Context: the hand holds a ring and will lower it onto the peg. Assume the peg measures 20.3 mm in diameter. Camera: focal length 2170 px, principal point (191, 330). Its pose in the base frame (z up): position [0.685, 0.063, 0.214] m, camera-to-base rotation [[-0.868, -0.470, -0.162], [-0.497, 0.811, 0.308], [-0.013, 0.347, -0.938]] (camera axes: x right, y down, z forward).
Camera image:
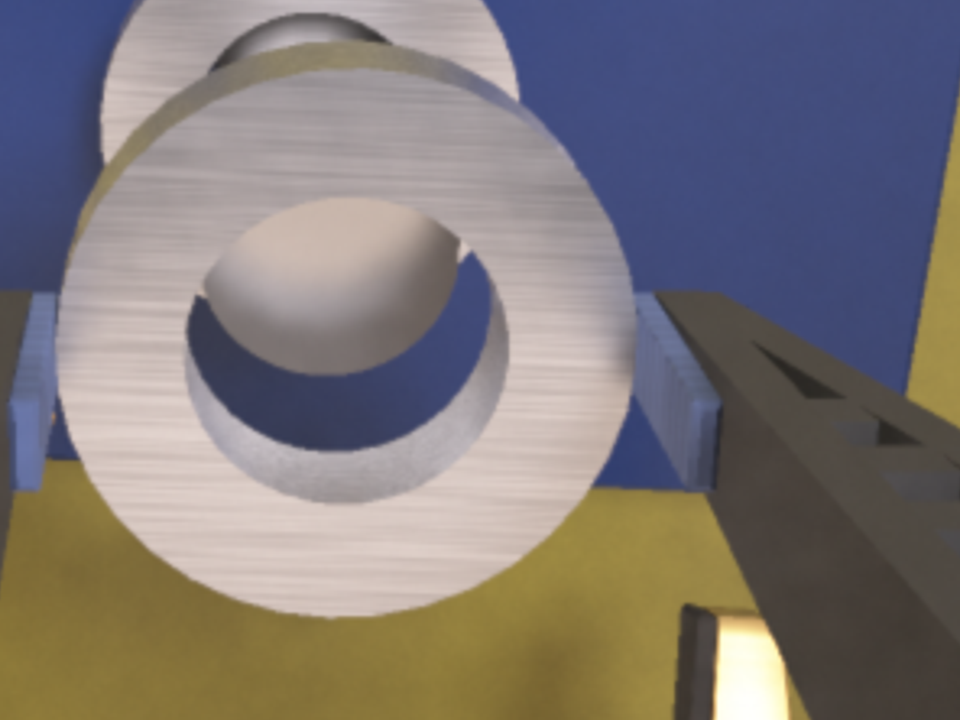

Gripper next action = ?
It's lined up and straight, so slide it straight on.
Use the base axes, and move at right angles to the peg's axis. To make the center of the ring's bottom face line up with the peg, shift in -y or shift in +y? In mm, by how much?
0 mm
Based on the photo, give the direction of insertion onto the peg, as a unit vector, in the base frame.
[0.00, 0.00, -1.00]
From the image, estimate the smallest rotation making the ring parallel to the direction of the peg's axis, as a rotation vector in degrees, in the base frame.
[-2, 0, 0]
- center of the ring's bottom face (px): (337, 310)
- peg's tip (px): (328, 253)
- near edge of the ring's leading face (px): (298, 43)
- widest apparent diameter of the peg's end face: 262 px
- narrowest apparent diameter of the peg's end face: 246 px
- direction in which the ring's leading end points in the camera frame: [0.00, -0.32, 0.95]
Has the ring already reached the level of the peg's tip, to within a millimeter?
no
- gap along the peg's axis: 14 mm
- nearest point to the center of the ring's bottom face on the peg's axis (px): (337, 313)
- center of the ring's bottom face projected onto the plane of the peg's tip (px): (328, 250)
